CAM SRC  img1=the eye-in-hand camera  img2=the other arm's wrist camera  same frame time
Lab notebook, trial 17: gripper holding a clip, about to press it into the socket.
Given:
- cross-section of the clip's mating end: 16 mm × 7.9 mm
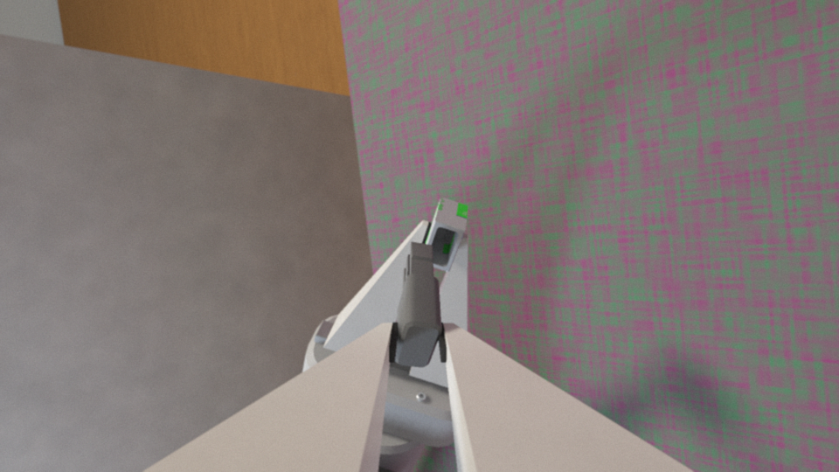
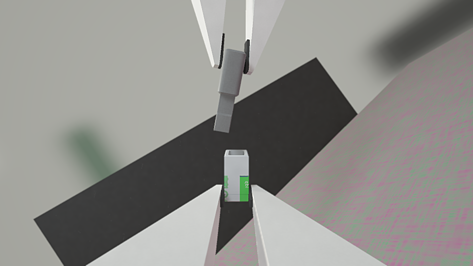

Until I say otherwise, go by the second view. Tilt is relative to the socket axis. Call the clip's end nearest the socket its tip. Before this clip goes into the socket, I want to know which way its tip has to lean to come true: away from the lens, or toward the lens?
Toward the lens
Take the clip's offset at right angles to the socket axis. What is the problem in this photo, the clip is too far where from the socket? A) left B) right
A
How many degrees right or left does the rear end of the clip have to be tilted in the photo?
10.3° left.
